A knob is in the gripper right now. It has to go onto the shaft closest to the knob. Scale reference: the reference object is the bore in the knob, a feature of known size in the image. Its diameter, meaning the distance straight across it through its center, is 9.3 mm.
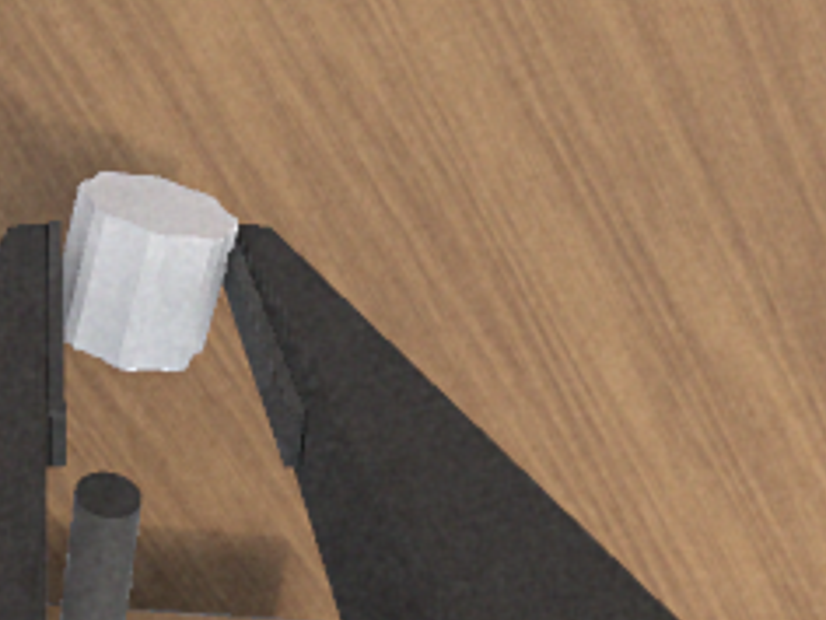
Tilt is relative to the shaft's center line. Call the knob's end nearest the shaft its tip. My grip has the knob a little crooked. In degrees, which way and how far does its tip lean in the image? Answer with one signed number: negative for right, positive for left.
6.9°

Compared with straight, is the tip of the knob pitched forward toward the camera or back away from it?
The tip is pitched forward toward the camera.

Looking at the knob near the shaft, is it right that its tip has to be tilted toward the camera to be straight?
No

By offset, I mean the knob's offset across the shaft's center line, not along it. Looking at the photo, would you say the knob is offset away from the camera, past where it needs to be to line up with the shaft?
Yes
